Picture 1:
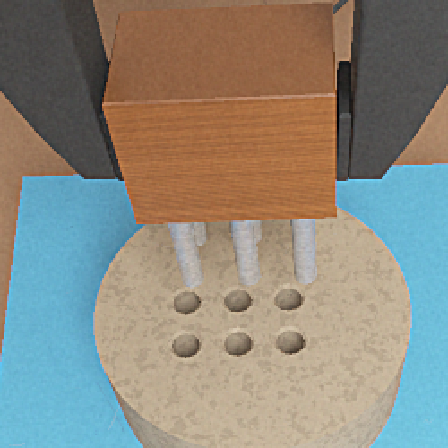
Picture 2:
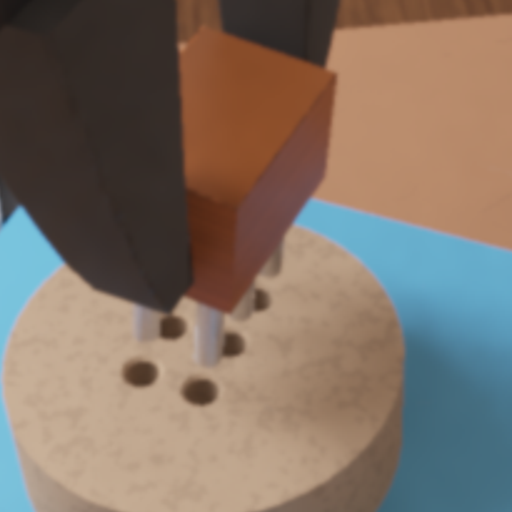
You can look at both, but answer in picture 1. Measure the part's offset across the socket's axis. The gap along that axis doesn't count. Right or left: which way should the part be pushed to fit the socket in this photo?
It should be pushed to the left.

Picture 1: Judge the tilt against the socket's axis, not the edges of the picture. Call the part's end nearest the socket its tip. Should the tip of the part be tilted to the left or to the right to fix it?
The tip should be tilted to the left.

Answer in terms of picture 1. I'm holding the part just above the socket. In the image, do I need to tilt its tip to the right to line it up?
No

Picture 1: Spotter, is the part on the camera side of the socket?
No

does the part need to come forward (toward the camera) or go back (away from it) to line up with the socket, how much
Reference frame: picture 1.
forward, 4.5 mm

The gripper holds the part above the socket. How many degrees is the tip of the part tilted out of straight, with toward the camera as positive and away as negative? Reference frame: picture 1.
+6°

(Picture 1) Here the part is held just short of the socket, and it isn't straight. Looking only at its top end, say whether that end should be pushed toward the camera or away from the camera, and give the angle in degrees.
Toward the camera, 6°

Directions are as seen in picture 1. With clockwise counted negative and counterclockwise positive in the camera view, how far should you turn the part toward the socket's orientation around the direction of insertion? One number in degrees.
+2°
